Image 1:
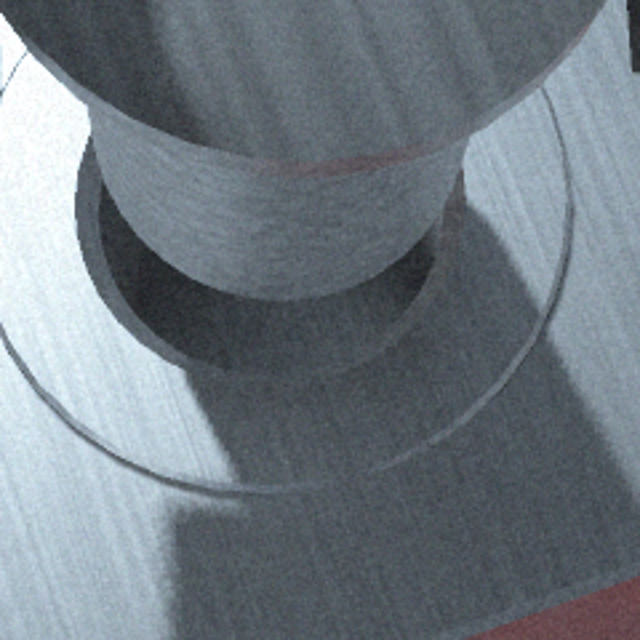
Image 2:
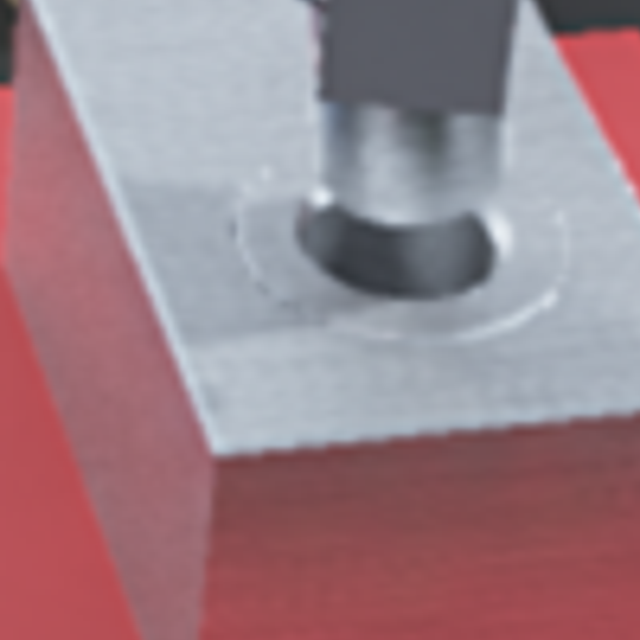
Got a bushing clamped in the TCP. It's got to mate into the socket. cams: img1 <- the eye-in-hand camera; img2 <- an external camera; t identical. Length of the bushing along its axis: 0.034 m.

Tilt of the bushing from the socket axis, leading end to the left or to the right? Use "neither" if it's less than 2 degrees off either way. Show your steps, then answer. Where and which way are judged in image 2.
Leading end at (411, 162)
10 mm back along its center line: (408, 94)
If it were straight, that would be at (419, 92)
The difference has a component of 10.6 px to the left
At about 8.77 px/mm, that's 10.6 / 8.77 = 1.2 mm
Its upper end leans asin(1.2 / 10) = 7° that way, so its leading end points to the right
=> right

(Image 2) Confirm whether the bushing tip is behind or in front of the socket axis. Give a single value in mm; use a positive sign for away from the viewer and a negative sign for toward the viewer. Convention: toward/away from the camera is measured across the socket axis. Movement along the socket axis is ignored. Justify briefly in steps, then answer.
Image 2: leading end at (411, 162), socket at (402, 234)
Image 1: leading end at (279, 113), socket at (269, 200)
Let g be the gap along the axis, d the offset away from image 2's camera, and s the offset to the right in image 2
s ≈ 0.0 mm
In image 2 it looks 8.4 mm out along the axis: 0.8 g + 0.59 d = 8.4
In image 1 it looks 1.1 mm across the axis (right is positive): -0.99 d + 0.11 s = 1.1
Solving: g = 11.3 mm, d = -1.1 mm
=> -1.1

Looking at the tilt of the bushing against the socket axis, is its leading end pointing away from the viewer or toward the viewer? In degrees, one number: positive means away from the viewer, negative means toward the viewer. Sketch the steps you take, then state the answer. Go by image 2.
Leading end at (411, 162)
10 mm back along its center line: (408, 94)
If it were straight, that would be at (419, 92)
The difference has a component of 3.3 px toward the viewer
At about 4.99 px/mm, that's 3.3 / 4.99 = 0.7 mm
Its upper end leans asin(0.7 / 10) = 4° that way, so its leading end points away from the viewer
=> 4
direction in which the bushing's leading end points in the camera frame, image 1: [-0.03, 0.03, 1.00]
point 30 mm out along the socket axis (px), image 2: (427, 24)
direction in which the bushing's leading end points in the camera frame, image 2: [0.09, 0.79, 0.60]
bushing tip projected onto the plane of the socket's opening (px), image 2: (401, 240)
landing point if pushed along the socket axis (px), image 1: (286, 200)

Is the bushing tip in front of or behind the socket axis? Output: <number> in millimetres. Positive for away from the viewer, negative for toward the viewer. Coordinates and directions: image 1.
-0.1

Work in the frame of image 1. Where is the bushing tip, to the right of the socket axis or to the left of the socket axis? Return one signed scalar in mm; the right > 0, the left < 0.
1.1

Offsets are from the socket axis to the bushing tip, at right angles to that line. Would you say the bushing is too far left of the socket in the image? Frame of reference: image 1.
No
